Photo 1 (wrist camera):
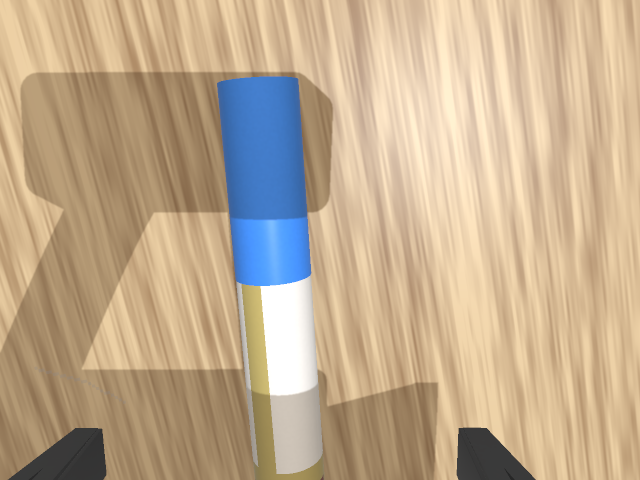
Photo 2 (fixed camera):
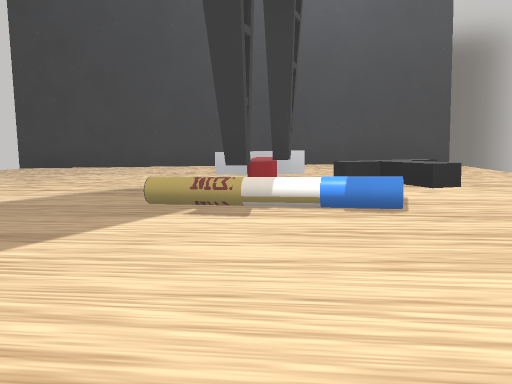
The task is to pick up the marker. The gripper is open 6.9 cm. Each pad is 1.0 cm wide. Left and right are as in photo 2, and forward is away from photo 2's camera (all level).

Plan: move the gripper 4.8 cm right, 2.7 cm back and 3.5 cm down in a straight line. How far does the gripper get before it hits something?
About 4.6 cm
